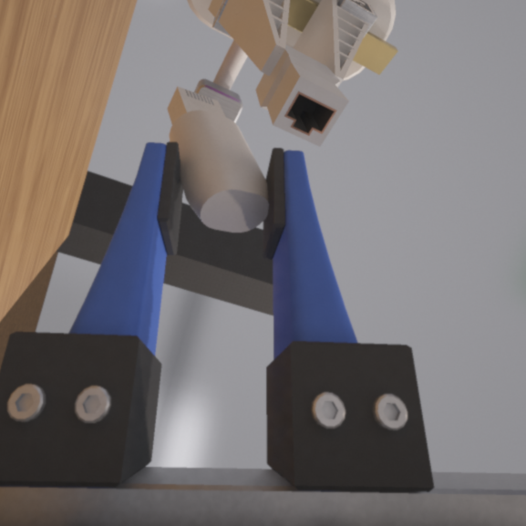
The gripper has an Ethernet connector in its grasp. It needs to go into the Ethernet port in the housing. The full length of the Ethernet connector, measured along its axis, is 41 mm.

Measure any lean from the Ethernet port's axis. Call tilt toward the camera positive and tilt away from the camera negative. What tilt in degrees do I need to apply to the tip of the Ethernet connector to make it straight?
-14°
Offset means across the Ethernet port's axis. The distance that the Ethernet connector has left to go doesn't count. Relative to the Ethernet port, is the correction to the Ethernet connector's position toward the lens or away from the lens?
Away from the lens
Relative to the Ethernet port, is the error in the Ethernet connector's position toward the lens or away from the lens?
Toward the lens
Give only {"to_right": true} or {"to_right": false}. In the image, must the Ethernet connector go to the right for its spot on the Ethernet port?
{"to_right": true}
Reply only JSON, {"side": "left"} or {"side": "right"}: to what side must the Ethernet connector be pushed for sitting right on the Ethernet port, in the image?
{"side": "right"}
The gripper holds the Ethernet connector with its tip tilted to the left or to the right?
The tip is tilted to the left.
